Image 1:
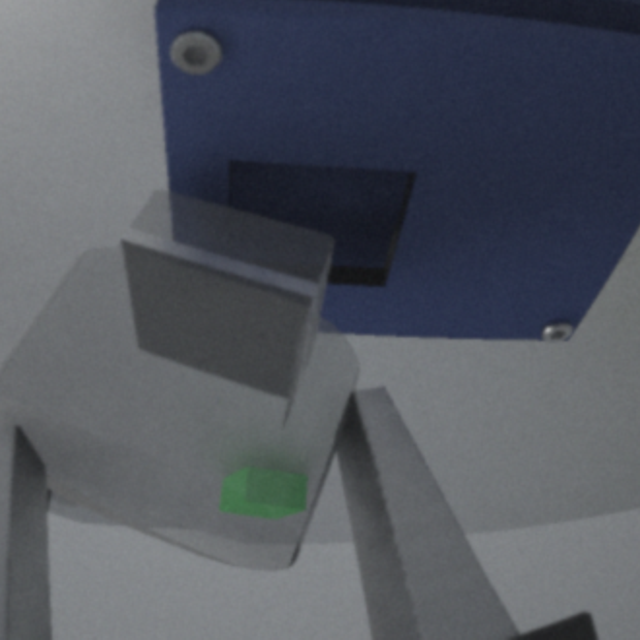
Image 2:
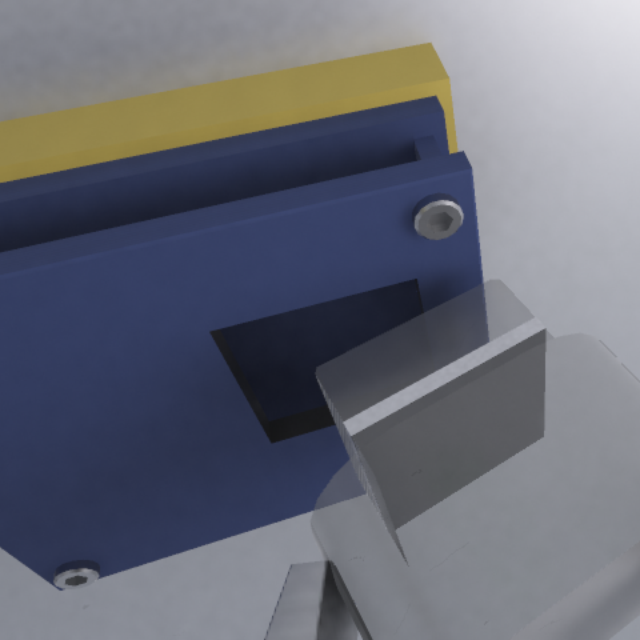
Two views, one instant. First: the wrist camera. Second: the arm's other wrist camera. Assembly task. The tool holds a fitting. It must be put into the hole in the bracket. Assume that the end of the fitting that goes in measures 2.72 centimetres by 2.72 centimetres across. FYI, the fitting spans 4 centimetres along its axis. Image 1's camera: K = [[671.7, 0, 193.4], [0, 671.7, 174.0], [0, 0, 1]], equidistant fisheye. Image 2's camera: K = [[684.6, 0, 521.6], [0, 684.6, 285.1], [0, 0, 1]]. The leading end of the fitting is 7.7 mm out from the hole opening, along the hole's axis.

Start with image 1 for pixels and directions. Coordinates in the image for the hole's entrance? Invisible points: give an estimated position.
(315, 229)
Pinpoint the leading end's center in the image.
(242, 270)
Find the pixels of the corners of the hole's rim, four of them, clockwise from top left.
(228, 159), (417, 171), (385, 287), (228, 277)
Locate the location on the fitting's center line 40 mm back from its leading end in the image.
(129, 492)
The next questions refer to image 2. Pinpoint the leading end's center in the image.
(421, 377)
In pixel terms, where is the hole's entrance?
(339, 366)
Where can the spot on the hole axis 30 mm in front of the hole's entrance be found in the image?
(375, 550)
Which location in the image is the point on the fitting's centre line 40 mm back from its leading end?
(592, 617)
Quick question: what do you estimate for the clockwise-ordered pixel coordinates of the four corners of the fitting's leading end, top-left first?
(317, 367), (491, 279), (498, 384), (357, 466)
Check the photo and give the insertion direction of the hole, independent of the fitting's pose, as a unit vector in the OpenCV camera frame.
[-0.32, -0.68, 0.66]
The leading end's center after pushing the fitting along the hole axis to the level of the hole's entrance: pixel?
(409, 338)
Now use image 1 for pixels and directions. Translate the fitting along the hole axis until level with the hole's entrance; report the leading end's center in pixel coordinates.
(246, 233)
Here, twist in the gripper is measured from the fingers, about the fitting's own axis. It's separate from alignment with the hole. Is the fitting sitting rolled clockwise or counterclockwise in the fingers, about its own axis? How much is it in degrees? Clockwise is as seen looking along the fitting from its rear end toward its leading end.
clockwise, 1°
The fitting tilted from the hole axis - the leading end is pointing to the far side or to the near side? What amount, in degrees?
far side, 2°
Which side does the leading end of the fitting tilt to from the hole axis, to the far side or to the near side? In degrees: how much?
far side, 2°
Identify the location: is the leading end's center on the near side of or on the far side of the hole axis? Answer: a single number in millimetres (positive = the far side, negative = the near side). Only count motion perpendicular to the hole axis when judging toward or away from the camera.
2
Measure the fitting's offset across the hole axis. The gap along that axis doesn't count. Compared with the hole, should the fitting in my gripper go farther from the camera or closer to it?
It should go closer to the camera.
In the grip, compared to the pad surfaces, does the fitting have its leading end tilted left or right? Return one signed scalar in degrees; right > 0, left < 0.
29
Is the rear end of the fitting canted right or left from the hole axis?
left
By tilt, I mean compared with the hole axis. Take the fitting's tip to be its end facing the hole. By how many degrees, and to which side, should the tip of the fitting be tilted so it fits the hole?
16° to the left
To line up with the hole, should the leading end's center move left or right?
right
